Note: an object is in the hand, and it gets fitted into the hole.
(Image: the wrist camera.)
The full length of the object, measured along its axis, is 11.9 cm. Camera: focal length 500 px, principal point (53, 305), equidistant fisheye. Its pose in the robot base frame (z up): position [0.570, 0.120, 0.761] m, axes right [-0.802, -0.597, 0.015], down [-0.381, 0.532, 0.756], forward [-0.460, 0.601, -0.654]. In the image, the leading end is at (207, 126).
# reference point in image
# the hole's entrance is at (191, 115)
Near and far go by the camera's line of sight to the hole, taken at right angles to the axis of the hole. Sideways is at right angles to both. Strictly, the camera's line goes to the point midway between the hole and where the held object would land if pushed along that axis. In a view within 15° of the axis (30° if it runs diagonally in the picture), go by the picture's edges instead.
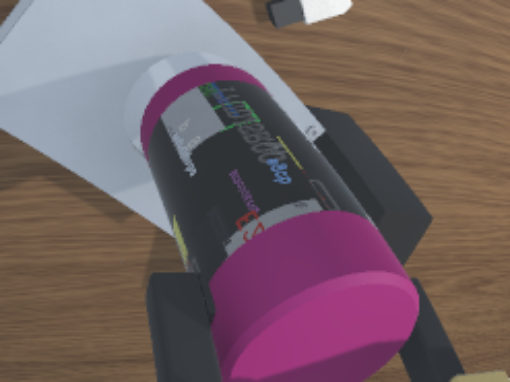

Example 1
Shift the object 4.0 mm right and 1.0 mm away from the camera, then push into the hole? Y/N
No. That move goes the wrong way. Swing the object's back end 2° left, pivoting on its leading end. Shift the object 4.0 mm left and 1.0 mm away from the camera. Then guide it straight in.

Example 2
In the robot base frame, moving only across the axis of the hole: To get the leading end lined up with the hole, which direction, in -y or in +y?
+y

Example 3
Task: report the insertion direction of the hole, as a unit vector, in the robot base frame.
[0.00, 0.00, -1.00]

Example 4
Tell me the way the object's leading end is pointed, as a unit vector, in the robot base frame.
[0.04, 0.03, -1.00]

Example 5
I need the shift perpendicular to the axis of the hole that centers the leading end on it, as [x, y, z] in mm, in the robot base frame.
[0.4, 4.1, 0.0]

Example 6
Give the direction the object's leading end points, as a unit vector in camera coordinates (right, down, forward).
[-0.06, -0.76, 0.65]

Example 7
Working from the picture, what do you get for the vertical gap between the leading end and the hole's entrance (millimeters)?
15.9 mm

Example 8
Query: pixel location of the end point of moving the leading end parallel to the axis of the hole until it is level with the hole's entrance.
(198, 109)

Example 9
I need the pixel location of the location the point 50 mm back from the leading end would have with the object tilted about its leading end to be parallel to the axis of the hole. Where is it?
(242, 195)
